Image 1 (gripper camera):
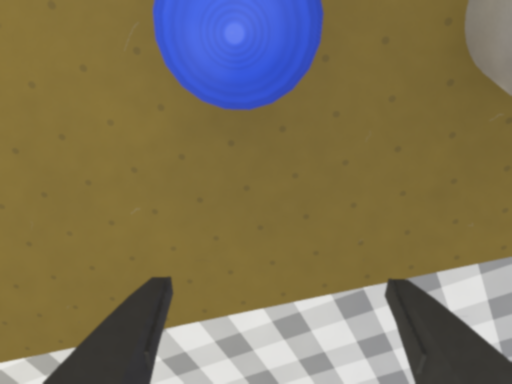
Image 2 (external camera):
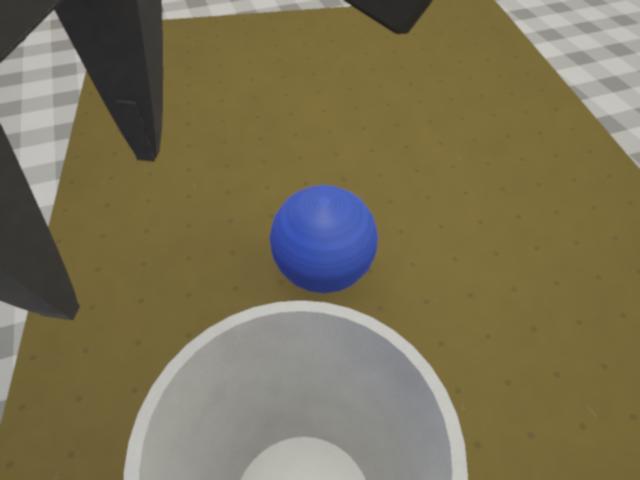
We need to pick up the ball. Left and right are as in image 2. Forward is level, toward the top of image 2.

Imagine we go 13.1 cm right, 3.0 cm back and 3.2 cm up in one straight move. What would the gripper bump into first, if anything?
The cup
